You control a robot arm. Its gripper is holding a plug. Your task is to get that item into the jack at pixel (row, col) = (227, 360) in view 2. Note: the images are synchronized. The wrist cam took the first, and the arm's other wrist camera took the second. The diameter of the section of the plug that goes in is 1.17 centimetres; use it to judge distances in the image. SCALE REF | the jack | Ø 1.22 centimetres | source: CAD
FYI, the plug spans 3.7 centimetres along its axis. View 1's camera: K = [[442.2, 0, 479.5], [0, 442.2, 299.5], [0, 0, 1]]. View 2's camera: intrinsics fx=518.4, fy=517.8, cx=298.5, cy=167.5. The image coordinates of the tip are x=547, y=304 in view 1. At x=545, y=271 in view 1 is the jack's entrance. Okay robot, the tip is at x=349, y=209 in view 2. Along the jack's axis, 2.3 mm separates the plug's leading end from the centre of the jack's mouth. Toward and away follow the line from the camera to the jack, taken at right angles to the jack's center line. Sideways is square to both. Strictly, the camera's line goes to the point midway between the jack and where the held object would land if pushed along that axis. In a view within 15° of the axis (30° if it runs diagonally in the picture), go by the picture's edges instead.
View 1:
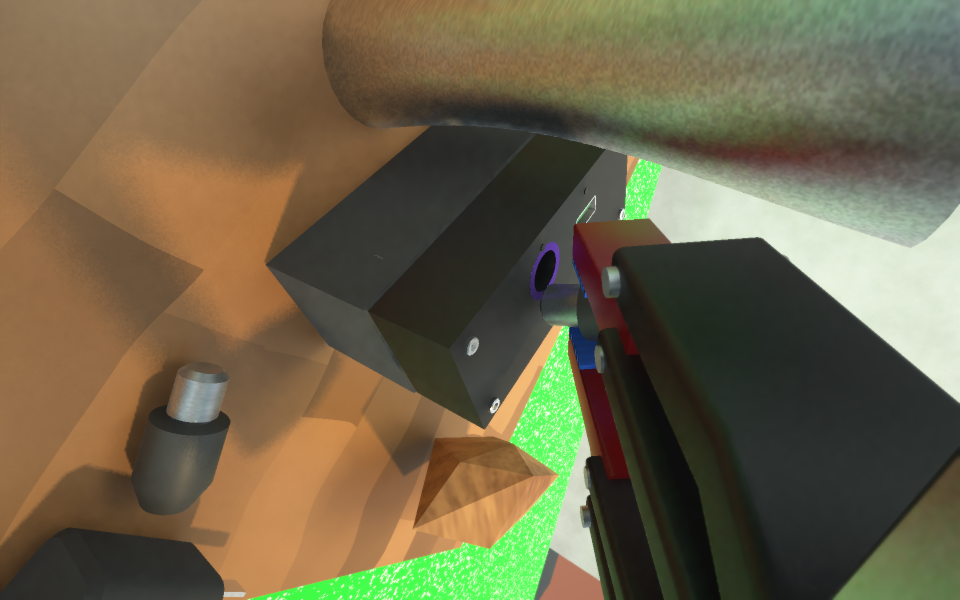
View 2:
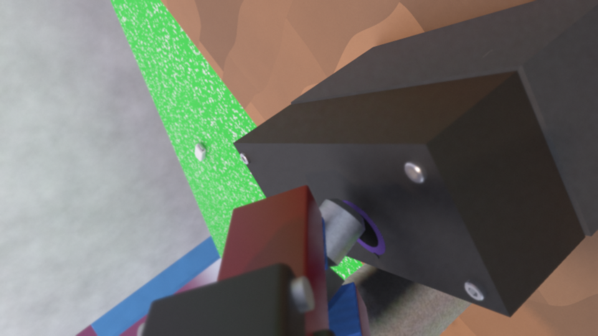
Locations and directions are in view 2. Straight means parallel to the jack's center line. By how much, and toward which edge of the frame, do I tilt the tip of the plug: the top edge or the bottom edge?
13° toward the bottom edge
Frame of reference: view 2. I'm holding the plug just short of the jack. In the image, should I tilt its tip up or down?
Down
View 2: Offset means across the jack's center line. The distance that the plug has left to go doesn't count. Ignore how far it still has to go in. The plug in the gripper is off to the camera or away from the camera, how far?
To the camera, 8 mm.
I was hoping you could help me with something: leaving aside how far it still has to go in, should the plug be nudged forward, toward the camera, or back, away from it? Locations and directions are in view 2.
back
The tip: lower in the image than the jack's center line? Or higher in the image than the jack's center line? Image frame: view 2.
Higher
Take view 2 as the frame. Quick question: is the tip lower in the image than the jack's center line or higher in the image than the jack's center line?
Higher
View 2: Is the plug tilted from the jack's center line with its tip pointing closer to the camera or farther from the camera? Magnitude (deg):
Closer, 12°
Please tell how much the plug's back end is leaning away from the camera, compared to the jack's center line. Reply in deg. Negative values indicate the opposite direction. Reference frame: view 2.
12
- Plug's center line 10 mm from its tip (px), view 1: x=579, y=305
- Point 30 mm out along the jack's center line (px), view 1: x=654, y=304
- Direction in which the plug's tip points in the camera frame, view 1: [-0.76, -0.04, 0.65]
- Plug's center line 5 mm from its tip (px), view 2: x=336, y=225
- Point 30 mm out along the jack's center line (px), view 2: x=267, y=305
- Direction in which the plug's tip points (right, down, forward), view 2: [0.62, -0.77, 0.17]
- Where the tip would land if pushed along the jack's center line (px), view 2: x=356, y=203
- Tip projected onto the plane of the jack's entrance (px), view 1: x=540, y=301
